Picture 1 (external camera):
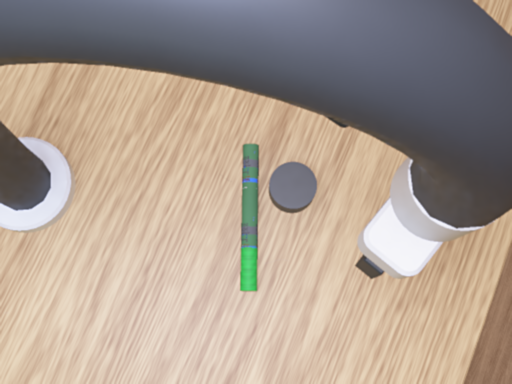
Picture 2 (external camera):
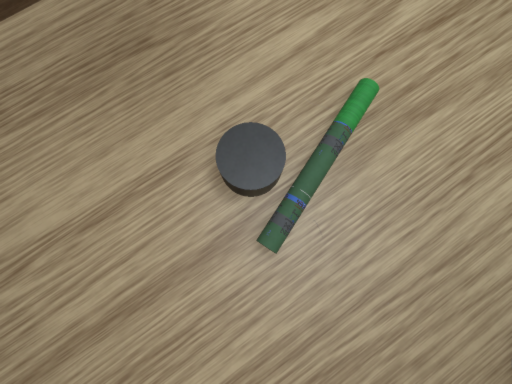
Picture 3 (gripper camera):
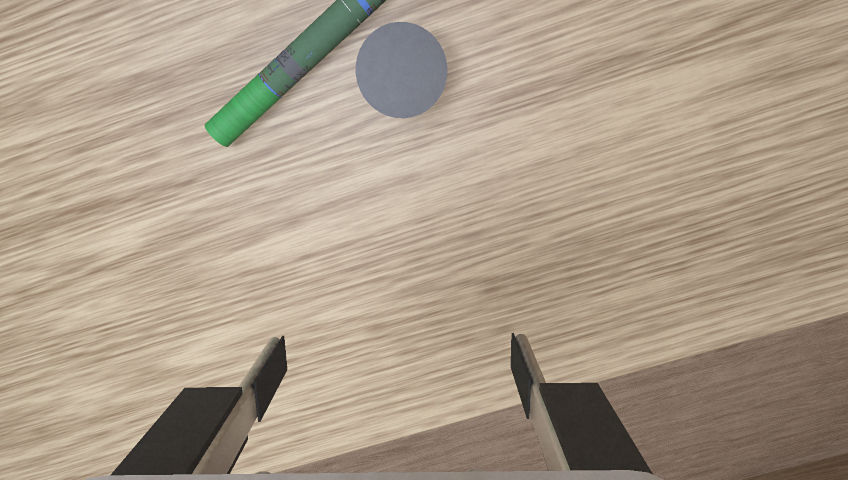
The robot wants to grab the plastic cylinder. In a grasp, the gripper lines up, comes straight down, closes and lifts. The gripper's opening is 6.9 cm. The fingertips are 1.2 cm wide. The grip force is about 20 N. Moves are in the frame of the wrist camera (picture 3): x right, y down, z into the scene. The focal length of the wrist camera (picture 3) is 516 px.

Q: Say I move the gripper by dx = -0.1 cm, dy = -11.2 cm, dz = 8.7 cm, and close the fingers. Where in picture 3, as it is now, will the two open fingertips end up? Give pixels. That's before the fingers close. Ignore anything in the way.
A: (332, 76) and (477, 74)

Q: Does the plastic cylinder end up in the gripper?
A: No.
